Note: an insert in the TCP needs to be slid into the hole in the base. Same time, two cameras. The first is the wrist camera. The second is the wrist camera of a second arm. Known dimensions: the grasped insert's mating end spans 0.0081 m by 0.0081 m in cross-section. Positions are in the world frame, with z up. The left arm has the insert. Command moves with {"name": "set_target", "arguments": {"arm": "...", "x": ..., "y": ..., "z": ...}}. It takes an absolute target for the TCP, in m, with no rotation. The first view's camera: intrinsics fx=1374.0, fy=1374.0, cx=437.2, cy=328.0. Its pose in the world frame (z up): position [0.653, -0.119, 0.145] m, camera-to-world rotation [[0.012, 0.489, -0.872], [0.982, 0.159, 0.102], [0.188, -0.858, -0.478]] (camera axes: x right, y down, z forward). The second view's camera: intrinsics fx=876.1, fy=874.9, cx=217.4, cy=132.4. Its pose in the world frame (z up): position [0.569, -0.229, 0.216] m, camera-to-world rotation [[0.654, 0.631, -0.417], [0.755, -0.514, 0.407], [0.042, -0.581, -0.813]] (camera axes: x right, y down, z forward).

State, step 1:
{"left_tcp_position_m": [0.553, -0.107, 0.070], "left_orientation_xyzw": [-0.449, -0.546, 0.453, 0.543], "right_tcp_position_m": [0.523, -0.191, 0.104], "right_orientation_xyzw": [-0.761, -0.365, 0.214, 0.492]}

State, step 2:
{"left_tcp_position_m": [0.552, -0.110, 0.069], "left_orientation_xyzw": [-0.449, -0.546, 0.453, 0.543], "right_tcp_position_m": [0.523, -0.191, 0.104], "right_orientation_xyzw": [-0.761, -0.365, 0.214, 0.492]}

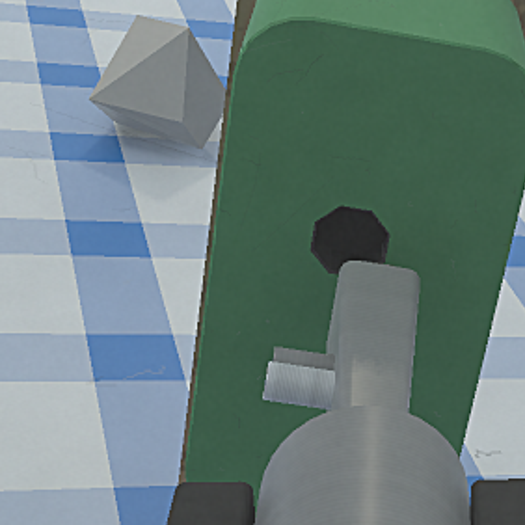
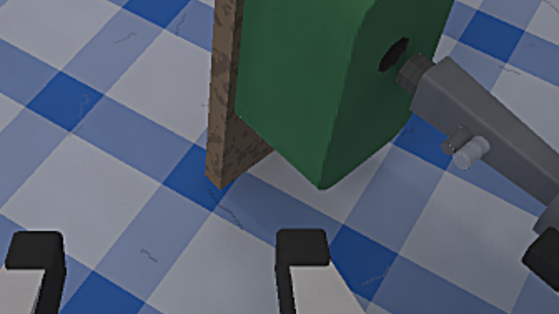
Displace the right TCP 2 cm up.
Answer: {"name": "set_target", "arguments": {"arm": "right", "x": 0.523, "y": -0.191, "z": 0.124}}

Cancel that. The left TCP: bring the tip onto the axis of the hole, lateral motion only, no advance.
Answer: {"name": "set_target", "arguments": {"arm": "left", "x": 0.552, "y": -0.114, "z": 0.074}}
